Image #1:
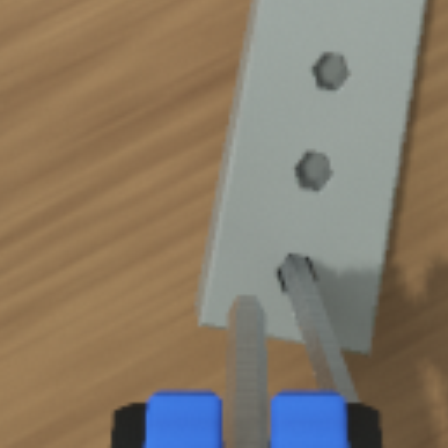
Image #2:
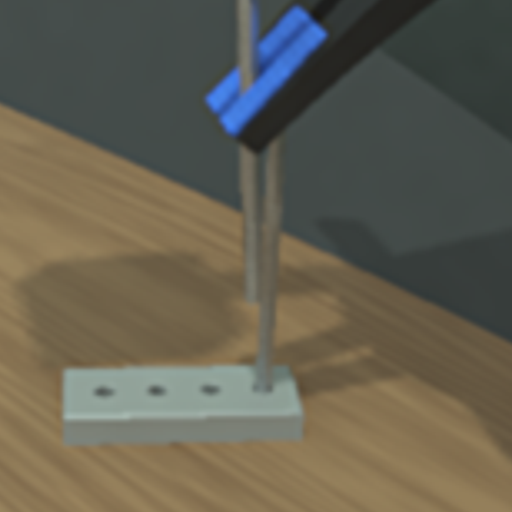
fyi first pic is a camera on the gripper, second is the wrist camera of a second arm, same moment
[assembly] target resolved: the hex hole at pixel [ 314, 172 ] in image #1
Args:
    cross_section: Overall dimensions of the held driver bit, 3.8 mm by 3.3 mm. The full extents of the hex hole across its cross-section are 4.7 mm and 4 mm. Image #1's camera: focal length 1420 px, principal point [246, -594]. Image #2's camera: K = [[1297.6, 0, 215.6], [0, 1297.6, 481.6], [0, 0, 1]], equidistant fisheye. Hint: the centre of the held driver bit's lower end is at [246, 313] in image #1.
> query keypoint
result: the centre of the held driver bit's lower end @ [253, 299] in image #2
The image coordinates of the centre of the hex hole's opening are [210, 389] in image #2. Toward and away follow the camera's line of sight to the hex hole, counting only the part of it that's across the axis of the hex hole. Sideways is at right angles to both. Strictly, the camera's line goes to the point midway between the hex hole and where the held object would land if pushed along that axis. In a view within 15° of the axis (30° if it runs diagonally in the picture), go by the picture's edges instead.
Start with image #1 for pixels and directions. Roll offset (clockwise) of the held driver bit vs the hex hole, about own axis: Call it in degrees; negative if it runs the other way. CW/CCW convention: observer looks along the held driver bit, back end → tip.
-11
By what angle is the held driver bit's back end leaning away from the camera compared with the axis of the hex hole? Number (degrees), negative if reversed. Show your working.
If it were straight, the held driver bit would be seen about 22° from end-on
It's seen about 15° from end-on
Its back end leans 22 - 15 = 7° toward the camera, so its tip points away from the camera
=> -7
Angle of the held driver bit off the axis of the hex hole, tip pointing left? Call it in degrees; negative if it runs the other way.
-4
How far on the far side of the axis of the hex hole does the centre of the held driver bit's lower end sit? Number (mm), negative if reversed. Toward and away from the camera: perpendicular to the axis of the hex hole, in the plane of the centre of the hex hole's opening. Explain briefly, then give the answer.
Image #1: tip at [246, 313], hex hole at [314, 172]
Image #2: tip at [253, 299], hex hole at [210, 389]
Let g be the gap along the axis, d the offset away from image #1's camera, and s the offset to the right in image #1
s ≈ -12.0 mm
In image #1 it looks 8.0 mm out along the axis: 0.32 g + 0.94 d + 0.09 s = 8.0
In image #2 it looks 18.0 mm out along the axis: 0.86 g + 0.31 d + 0.4 s = 18.0
Solving: g = 26.3 mm, d = 0.7 mm
=> 0.7
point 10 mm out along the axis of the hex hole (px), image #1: [327, 200]
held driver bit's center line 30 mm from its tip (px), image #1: [246, 428]
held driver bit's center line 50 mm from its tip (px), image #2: [248, 68]
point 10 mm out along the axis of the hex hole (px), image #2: [212, 348]
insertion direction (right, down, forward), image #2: [-0.03, 0.83, 0.56]
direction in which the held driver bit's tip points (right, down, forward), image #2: [0.03, 0.75, 0.66]
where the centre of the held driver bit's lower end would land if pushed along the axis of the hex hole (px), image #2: [248, 411]
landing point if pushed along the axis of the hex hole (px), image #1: [224, 221]
